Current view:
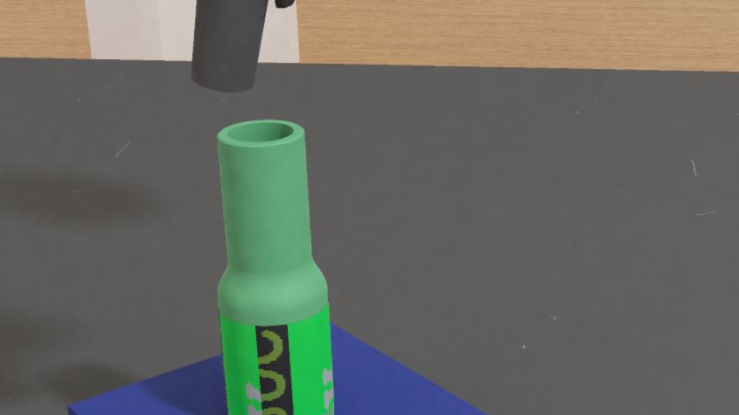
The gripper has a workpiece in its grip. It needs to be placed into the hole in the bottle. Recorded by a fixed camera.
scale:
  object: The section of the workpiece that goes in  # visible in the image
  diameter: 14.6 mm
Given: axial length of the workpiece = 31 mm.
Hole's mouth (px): (260, 132)
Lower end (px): (222, 79)
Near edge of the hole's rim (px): (261, 141)
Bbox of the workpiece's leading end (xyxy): [191, 66, 253, 92]
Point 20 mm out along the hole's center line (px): (254, 47)
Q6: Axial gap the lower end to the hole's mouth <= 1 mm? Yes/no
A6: No
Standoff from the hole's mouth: 17.0 mm
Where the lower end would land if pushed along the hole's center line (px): (228, 154)
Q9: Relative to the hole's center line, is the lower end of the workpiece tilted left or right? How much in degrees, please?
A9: Left, 11.0°
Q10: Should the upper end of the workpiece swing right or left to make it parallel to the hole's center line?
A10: Left
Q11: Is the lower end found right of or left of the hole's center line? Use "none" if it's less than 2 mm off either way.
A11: Left
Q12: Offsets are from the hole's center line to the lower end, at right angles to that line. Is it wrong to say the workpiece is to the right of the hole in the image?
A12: Yes
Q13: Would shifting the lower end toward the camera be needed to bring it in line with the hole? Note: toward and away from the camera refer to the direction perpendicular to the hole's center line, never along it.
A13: No
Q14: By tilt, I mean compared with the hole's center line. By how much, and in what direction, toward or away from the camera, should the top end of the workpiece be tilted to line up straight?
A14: 8.3° away from the camera
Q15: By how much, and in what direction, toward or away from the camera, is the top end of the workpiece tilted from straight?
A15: 8.3° toward the camera
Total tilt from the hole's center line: 13.7°
